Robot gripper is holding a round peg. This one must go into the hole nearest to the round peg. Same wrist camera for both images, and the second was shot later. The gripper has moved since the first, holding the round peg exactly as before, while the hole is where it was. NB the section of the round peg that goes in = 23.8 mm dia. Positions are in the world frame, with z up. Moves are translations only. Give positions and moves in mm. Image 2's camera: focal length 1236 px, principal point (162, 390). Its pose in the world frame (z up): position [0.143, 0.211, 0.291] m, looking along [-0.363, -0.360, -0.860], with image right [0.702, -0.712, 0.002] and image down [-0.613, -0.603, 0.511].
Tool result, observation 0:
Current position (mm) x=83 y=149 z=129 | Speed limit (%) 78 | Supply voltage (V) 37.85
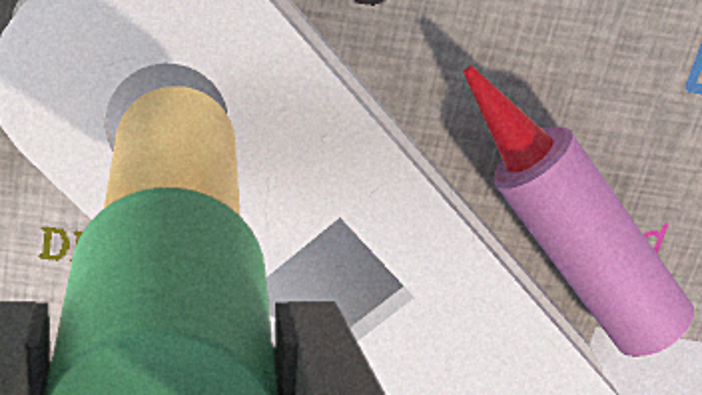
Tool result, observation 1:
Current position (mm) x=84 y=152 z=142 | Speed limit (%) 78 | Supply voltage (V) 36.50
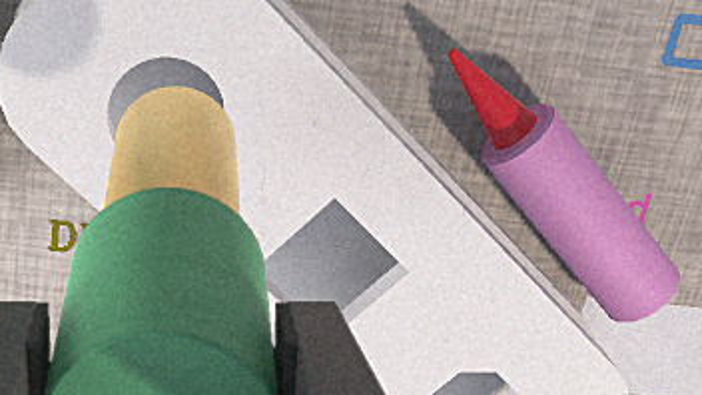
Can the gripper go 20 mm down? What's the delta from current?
x=0 y=0 z=-20
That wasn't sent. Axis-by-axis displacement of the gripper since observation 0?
x=1 y=3 z=13
